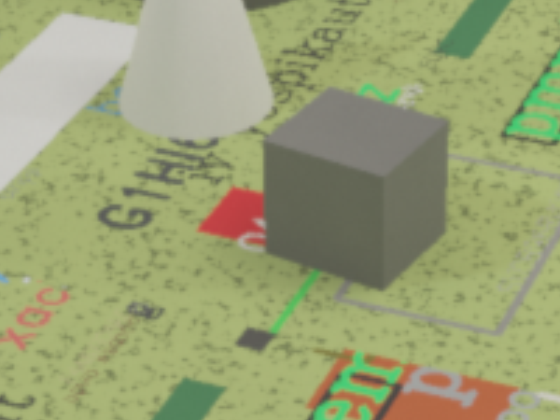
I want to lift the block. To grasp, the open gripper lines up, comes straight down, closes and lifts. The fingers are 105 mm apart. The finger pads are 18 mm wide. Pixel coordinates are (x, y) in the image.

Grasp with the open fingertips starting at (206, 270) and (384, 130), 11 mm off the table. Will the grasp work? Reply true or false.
true
